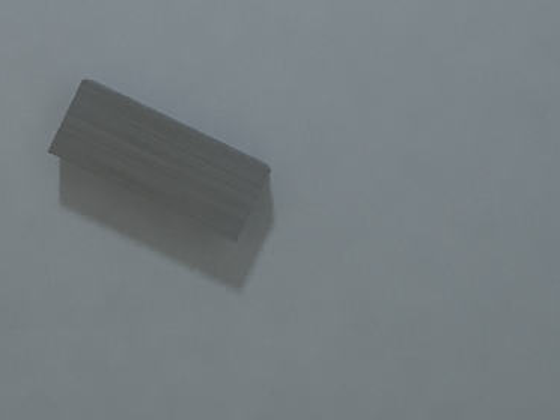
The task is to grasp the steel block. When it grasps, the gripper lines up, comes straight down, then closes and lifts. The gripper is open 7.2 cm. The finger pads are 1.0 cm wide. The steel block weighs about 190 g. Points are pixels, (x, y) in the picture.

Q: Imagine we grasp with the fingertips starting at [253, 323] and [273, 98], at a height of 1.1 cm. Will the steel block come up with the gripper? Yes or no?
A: No
